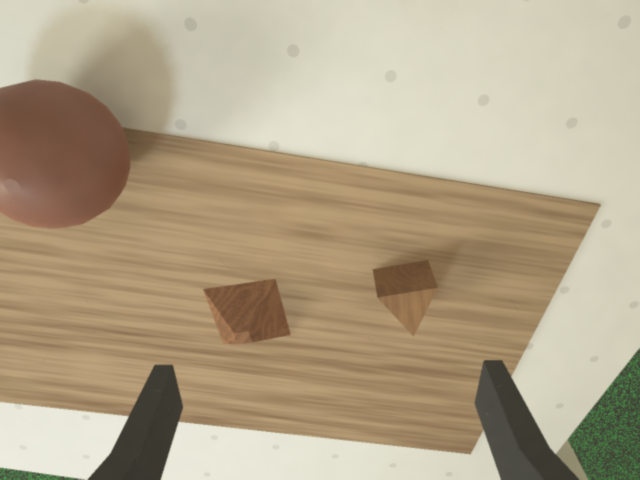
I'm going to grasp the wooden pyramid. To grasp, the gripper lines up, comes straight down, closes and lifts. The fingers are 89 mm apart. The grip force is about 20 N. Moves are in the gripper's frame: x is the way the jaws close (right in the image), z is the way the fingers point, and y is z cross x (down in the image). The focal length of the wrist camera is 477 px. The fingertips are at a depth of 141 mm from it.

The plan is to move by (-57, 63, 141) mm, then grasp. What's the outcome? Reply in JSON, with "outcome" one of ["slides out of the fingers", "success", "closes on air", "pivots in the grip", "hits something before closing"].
{"outcome": "closes on air"}

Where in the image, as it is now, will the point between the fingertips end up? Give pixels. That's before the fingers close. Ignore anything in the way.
(234, 282)

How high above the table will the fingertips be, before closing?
14 mm
